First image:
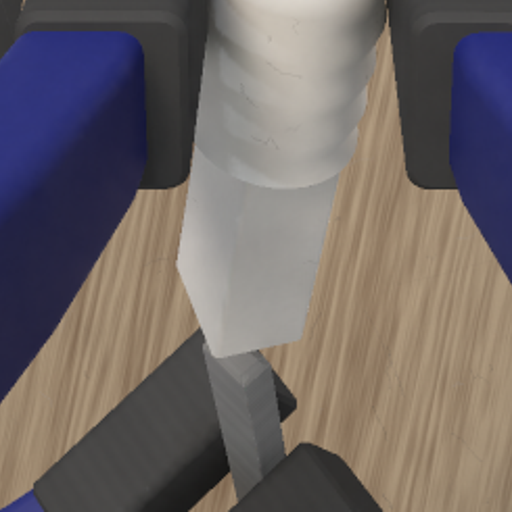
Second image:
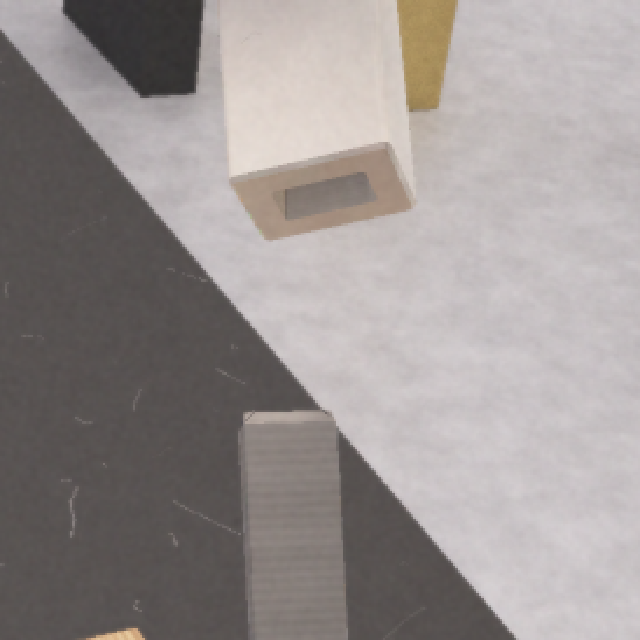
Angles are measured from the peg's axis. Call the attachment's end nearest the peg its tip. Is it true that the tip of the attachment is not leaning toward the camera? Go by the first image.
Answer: No

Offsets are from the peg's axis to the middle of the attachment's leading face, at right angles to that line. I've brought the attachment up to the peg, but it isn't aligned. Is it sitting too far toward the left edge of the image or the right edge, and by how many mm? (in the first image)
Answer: The right edge, 1.0 mm

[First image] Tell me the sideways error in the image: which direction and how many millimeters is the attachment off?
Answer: Right, 1.0 mm

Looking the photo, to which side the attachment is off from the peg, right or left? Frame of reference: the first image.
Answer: Right

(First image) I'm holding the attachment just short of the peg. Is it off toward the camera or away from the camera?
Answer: It's off toward the camera.

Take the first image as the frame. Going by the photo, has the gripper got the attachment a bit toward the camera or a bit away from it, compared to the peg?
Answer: A bit toward the camera, 3.0 mm.

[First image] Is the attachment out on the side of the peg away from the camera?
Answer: No

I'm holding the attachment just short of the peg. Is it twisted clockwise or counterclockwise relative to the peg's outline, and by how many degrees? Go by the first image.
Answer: Clockwise, 23 degrees.

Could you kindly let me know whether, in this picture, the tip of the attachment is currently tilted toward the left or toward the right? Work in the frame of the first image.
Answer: The tip is tilted toward the left.
